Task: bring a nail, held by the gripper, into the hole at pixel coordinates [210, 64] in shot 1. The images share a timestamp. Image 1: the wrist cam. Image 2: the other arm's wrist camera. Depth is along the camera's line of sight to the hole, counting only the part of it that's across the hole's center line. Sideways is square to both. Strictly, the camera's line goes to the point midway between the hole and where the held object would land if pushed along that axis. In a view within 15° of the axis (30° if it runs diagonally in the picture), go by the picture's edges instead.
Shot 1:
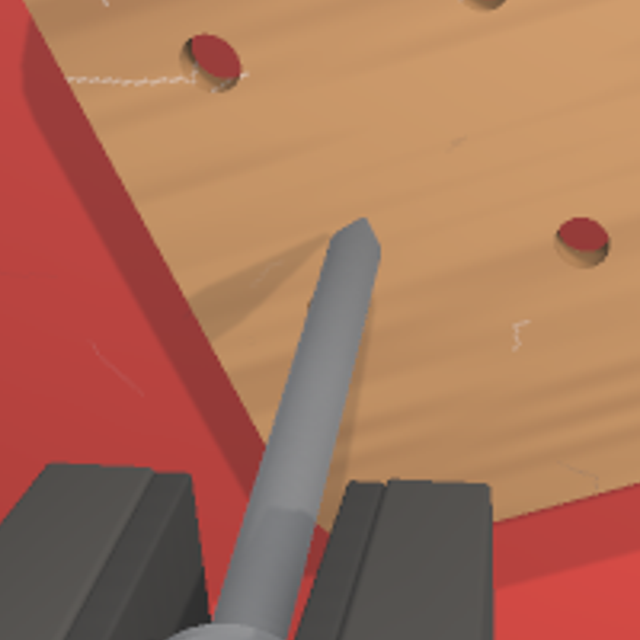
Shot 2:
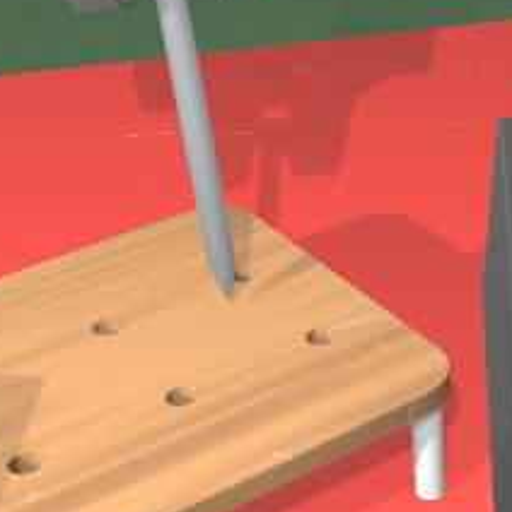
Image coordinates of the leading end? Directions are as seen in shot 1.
(363, 220)
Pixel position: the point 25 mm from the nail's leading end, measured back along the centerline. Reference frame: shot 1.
(329, 341)
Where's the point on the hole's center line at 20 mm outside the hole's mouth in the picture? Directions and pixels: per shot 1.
(149, 141)
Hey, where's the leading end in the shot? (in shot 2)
(228, 298)
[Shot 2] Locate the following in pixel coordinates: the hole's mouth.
(321, 336)
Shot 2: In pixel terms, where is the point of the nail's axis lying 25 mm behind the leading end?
(204, 169)
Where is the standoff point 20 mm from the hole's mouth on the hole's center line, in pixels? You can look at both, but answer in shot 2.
(312, 232)
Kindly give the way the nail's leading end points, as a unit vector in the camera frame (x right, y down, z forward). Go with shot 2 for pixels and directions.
[0.06, 0.87, 0.48]
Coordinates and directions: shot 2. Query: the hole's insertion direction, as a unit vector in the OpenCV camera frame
[0.01, 0.88, 0.48]
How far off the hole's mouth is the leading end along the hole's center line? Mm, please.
2.6 mm
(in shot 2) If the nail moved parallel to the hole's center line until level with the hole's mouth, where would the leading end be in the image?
(230, 310)
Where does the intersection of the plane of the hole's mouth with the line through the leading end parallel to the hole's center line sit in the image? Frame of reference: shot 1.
(368, 210)
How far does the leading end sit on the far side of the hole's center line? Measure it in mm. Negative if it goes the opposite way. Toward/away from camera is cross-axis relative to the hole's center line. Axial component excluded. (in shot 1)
+4.2
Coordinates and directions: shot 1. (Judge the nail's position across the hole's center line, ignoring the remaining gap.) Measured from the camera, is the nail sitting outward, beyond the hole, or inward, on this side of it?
Outward
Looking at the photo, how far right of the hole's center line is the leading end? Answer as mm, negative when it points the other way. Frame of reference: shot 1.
+17.9
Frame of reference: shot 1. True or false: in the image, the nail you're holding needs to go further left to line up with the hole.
True
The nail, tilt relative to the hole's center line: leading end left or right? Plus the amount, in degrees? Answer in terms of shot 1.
3° left
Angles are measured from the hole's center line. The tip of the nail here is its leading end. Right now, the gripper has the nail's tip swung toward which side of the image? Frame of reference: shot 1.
Left
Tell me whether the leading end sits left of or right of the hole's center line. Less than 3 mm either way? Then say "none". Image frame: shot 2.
left
